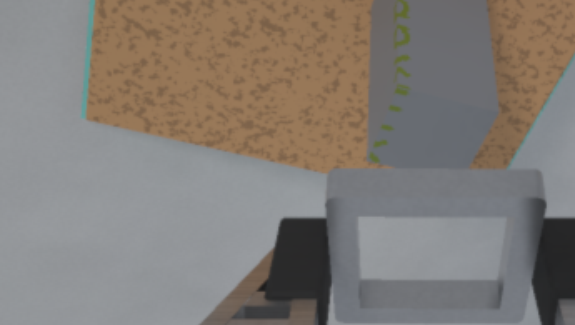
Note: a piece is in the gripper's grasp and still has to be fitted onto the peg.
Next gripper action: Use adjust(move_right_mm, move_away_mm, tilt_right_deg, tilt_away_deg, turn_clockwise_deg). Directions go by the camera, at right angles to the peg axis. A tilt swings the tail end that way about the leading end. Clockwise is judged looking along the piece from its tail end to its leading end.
adjust(0.4, -1.2, 0, -1, 18)
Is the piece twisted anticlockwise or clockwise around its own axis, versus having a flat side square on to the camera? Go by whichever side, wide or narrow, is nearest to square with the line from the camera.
Clockwise
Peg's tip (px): (431,137)
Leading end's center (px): (431,236)
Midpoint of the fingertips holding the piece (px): (431,243)
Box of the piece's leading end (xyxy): [326, 166, 543, 294]
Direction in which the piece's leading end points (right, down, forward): [0.00, -0.78, 0.63]
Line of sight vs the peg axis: 43°
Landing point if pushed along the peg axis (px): (428,143)
